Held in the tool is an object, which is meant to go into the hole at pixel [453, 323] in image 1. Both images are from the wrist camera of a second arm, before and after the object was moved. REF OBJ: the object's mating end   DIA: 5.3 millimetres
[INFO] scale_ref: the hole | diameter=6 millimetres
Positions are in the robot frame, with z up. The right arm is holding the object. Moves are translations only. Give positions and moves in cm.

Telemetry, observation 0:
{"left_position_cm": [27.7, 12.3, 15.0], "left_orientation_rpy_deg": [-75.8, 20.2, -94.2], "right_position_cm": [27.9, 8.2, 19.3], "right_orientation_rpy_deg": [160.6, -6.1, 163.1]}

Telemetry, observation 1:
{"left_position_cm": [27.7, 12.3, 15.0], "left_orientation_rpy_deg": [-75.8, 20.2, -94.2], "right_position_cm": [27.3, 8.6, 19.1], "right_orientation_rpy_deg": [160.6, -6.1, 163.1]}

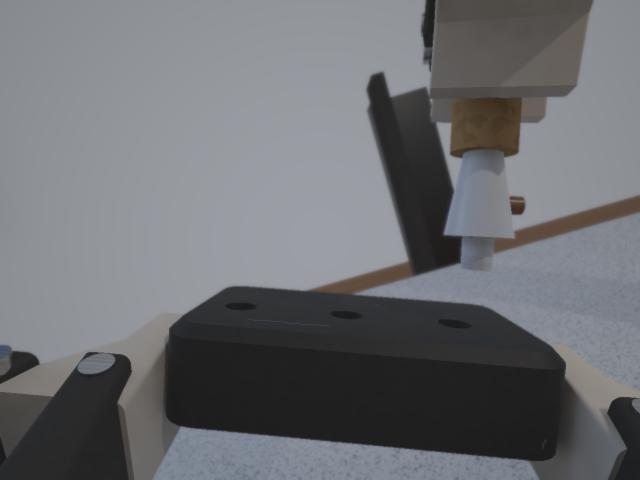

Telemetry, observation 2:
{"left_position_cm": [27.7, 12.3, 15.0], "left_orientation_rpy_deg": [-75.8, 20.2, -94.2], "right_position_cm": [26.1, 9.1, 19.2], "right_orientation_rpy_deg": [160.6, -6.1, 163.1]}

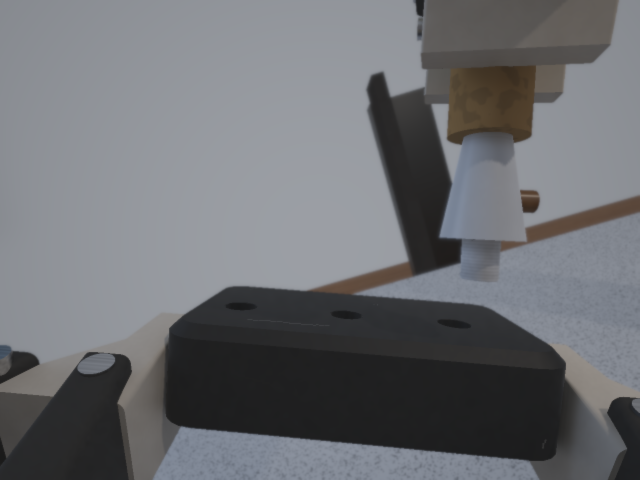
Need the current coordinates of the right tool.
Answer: [26.1, 9.1, 19.2]

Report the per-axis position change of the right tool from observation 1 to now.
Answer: [-1.2, 0.5, 0.1]
